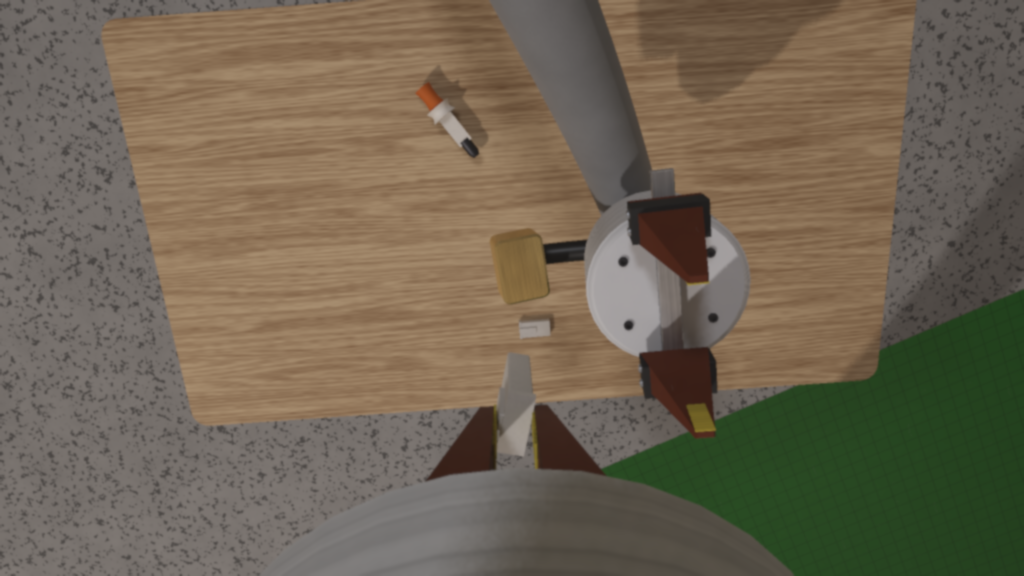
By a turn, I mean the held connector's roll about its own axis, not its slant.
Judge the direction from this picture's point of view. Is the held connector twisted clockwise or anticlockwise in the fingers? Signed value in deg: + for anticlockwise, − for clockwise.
-12
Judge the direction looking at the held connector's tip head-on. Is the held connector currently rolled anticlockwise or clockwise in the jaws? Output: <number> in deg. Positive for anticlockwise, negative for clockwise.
12
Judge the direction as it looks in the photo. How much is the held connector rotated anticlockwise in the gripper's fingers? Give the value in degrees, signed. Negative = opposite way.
-12
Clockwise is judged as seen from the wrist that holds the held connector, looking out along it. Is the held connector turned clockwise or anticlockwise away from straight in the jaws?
Clockwise
